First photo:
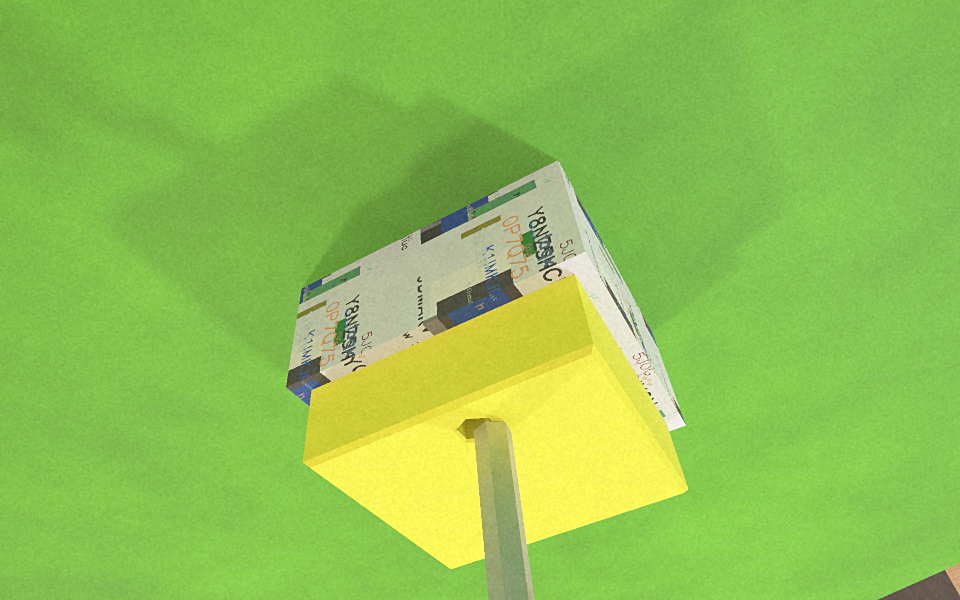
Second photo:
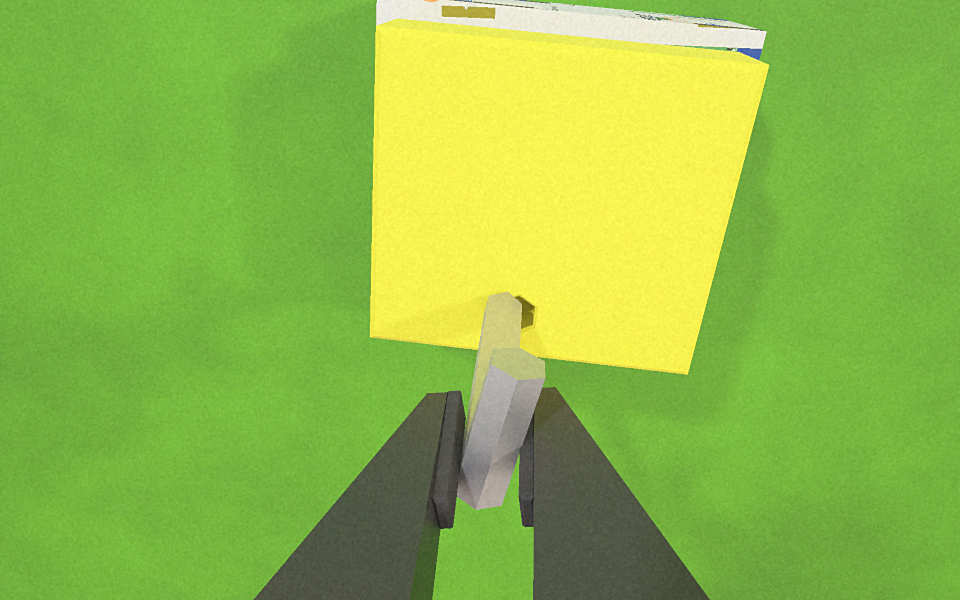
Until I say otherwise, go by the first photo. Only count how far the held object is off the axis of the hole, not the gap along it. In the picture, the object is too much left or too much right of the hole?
Too much right
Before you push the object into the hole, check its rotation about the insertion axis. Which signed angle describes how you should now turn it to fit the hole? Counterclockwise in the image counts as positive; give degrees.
+8.7°
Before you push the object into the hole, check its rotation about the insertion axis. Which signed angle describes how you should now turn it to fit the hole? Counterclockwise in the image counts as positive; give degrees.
+8.7°
